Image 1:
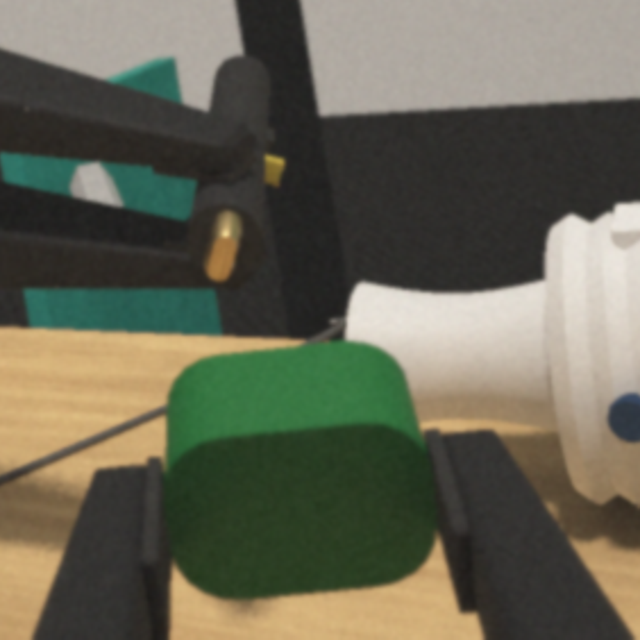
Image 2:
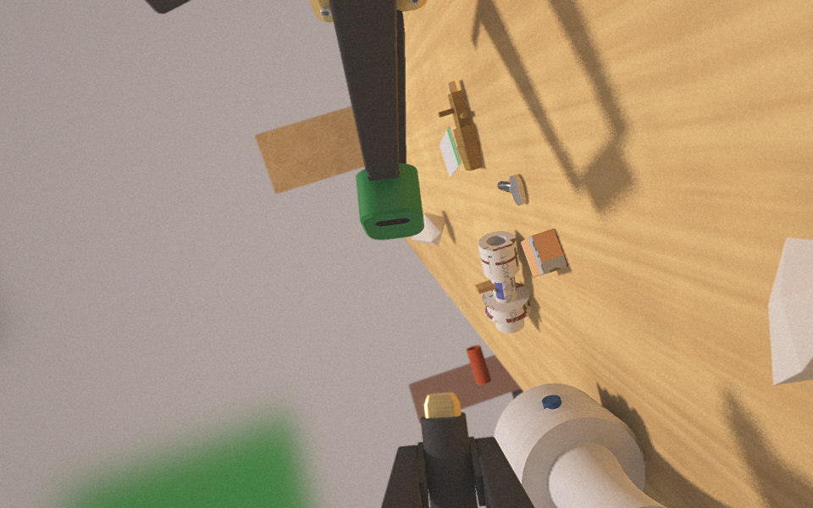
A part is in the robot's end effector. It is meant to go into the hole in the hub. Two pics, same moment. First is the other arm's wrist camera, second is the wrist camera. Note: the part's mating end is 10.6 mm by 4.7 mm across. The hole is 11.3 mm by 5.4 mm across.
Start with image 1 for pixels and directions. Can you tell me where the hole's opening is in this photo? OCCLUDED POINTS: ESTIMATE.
[245, 423]

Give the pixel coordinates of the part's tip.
[221, 258]

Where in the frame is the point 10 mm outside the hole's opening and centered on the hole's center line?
[242, 373]

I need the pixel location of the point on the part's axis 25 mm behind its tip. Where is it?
[229, 187]

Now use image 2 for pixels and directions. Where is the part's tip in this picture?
[440, 394]

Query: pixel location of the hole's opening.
[392, 222]

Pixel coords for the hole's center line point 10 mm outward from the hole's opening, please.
[395, 252]

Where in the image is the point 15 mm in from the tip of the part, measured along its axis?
[446, 449]

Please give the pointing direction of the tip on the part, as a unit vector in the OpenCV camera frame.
[-0.11, -0.98, 0.18]

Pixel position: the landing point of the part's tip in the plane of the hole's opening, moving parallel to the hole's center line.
[417, 216]

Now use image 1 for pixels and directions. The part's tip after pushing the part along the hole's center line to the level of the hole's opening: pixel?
[231, 485]

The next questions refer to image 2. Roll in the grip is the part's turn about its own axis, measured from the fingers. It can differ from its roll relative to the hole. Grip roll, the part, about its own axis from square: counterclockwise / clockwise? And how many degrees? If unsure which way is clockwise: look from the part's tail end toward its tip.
20° counterclockwise

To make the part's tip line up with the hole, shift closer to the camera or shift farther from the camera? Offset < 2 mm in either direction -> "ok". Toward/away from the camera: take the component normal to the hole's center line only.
Farther

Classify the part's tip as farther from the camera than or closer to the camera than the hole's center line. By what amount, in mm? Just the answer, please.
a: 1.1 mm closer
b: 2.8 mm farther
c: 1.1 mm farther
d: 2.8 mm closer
d

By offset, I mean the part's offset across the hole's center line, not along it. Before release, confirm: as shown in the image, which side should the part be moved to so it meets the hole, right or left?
Left

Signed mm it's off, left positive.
-8.2 mm

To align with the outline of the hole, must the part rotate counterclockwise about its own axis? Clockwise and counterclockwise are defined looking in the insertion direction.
No

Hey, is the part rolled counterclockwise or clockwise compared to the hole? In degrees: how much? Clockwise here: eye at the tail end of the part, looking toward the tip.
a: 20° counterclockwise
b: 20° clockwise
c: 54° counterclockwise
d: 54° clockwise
a

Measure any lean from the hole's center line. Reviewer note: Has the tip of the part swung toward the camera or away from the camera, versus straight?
The tip has swung 5° toward the camera.

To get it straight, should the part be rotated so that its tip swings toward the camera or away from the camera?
Away from the camera
